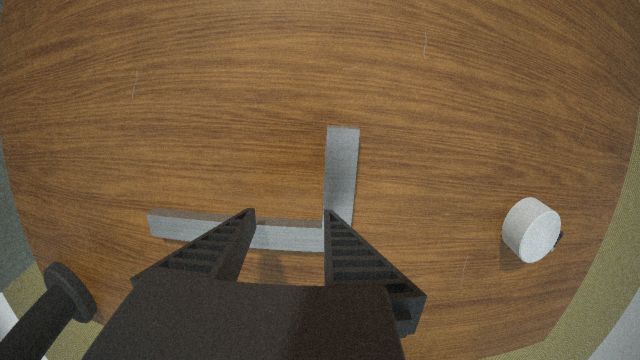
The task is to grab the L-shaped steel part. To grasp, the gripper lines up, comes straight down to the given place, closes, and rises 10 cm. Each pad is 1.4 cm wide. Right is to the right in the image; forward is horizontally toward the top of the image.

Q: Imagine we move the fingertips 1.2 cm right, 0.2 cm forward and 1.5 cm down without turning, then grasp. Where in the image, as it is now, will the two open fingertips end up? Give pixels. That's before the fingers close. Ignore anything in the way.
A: [278, 205] and [342, 206]

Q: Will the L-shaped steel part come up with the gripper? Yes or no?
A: No

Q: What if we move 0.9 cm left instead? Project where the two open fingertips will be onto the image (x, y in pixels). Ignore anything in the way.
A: [242, 217] and [309, 219]

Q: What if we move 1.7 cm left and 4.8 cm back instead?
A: [240, 277] and [299, 280]
